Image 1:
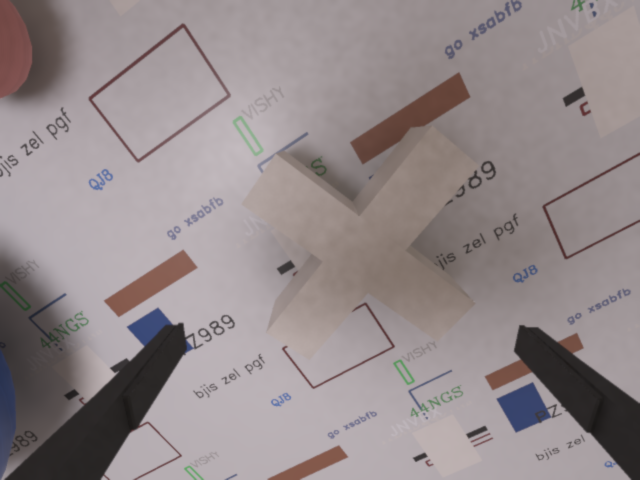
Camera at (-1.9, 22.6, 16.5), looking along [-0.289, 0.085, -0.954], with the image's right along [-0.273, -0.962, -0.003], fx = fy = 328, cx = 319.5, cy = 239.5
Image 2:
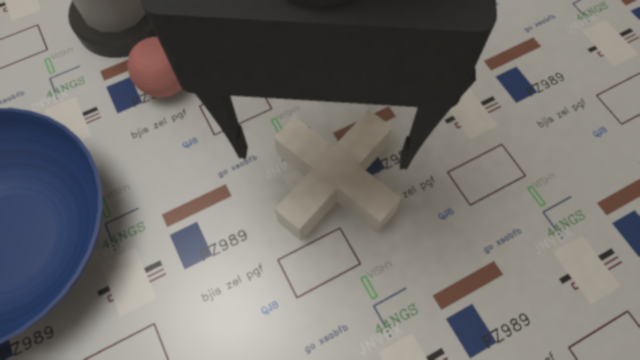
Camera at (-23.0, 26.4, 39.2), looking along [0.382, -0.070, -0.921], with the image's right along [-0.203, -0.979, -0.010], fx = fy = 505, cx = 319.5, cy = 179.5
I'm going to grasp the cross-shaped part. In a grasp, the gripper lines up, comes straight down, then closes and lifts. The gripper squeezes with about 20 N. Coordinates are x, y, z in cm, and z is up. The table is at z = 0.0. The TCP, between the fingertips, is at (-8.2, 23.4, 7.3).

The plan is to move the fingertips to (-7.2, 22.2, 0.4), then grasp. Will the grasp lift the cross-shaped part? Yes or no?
Yes
